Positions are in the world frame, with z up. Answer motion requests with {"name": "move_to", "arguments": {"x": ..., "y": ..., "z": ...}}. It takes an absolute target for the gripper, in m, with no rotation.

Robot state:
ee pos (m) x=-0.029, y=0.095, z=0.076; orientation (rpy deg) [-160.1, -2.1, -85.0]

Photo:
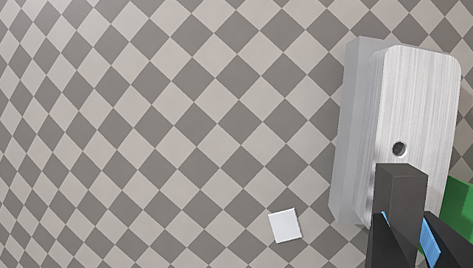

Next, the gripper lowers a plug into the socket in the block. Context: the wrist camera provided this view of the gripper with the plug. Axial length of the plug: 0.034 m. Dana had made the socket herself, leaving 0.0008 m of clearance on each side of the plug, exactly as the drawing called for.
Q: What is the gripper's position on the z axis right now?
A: 0.076

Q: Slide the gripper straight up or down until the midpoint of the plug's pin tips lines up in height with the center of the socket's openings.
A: {"name": "move_to", "arguments": {"x": -0.029, "y": 0.095, "z": 0.076}}
